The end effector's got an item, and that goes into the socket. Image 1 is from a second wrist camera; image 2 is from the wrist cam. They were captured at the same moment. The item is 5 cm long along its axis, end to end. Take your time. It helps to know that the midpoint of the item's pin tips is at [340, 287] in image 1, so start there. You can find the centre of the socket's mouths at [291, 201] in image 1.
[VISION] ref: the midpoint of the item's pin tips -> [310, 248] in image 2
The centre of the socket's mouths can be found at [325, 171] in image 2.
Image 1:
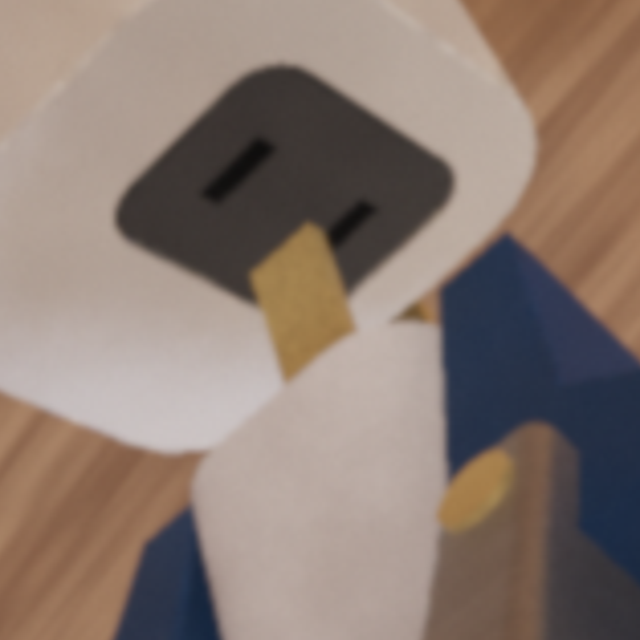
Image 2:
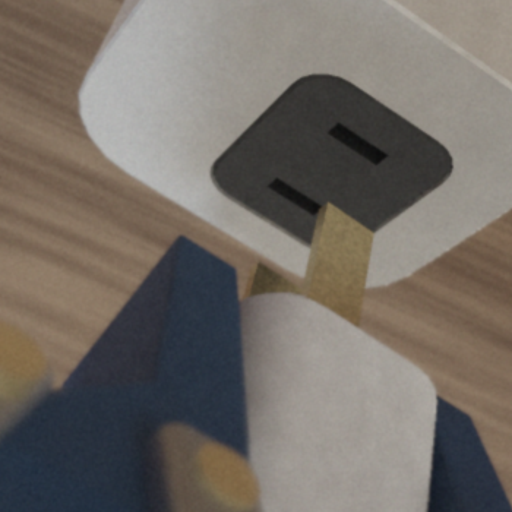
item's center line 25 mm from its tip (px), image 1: [424, 522]
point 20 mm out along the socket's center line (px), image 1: [368, 372]
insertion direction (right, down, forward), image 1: [-0.33, -0.64, 0.69]
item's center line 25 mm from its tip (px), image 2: [270, 432]
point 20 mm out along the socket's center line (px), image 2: [286, 305]
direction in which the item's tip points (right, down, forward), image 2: [0.23, -0.69, 0.68]
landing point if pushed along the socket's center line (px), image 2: [331, 175]
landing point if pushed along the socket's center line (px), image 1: [297, 194]
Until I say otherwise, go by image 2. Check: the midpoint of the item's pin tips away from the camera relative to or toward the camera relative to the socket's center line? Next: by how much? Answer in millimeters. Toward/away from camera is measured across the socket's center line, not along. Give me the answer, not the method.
away, 0.3 mm
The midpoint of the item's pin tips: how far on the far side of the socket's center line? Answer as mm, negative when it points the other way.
0.3
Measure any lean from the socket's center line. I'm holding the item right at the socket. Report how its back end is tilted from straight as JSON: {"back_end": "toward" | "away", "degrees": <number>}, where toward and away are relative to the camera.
{"back_end": "toward", "degrees": 6}
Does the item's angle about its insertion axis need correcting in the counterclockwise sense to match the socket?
Yes.
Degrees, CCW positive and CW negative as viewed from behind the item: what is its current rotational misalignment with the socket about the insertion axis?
-2°
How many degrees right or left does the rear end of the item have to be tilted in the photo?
2° left.
